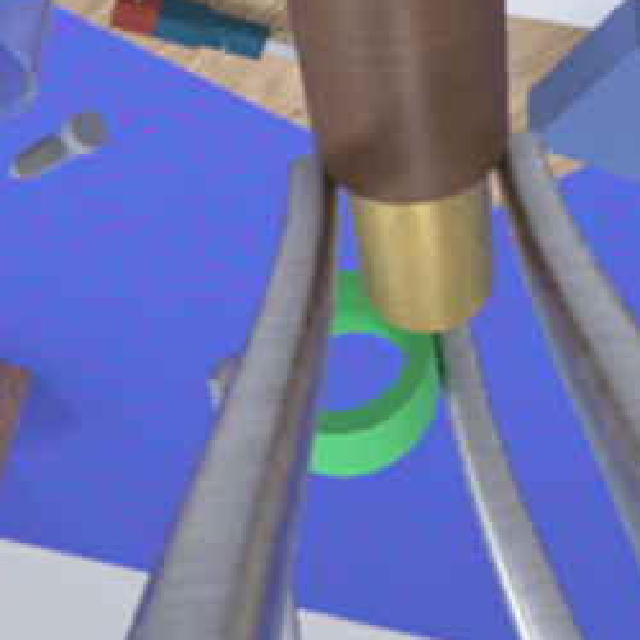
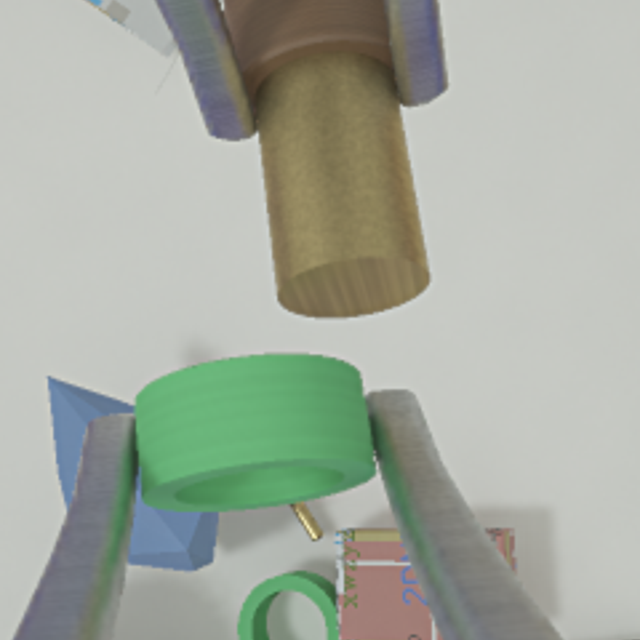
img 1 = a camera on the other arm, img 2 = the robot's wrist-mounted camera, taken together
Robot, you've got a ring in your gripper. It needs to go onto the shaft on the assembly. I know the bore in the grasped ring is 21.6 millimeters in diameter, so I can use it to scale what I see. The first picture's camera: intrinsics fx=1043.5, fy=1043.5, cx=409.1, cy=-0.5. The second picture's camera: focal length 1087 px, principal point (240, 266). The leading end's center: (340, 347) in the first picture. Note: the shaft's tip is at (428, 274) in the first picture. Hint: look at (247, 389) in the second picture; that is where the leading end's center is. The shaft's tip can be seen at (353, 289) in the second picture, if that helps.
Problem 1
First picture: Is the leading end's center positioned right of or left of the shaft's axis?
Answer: Left
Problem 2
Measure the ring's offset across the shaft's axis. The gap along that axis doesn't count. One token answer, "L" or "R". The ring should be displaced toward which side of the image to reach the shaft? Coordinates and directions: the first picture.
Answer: R
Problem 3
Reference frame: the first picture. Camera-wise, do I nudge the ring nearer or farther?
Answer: farther
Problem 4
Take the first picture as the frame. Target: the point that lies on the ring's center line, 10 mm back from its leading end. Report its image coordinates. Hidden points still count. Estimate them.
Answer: (349, 379)
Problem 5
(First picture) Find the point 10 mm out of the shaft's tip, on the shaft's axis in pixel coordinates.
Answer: (432, 313)
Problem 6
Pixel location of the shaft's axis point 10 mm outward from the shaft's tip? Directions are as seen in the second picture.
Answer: (363, 359)
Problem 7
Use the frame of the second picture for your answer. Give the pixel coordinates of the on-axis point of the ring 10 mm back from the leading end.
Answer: (257, 465)
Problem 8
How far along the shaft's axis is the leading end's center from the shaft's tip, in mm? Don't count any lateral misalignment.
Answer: 12.5 mm
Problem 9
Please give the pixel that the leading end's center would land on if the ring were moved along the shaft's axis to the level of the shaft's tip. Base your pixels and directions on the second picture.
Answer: (239, 301)
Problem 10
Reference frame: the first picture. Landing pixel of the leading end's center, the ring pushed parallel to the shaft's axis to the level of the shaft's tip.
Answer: (331, 300)
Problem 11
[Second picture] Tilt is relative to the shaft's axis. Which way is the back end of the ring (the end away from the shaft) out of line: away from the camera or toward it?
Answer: Away from the camera
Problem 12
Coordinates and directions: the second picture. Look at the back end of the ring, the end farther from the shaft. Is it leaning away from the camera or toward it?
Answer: Away
